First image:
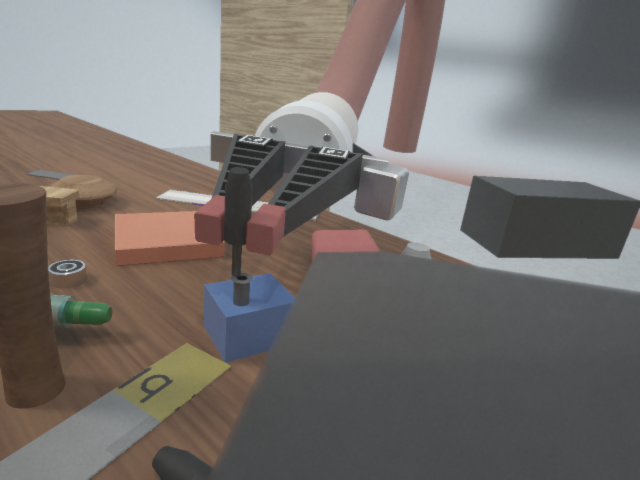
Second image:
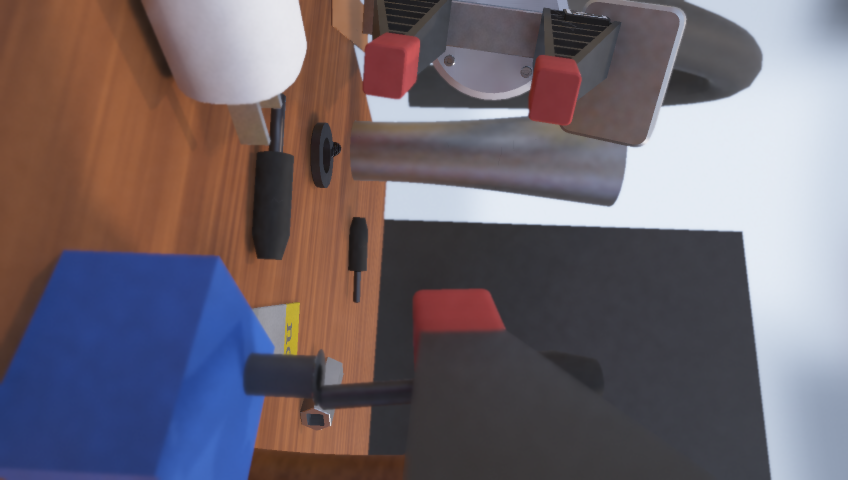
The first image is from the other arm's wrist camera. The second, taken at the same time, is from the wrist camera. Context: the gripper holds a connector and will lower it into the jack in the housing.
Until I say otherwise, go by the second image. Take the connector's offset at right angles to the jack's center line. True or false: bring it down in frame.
False
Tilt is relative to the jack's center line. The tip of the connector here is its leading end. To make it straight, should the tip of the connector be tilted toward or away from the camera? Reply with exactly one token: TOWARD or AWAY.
AWAY
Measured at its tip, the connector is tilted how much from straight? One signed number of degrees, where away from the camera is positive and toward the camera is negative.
-5°
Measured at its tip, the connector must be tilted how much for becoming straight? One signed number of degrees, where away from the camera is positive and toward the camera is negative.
+5°
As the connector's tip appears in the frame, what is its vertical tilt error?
Tip tilted down
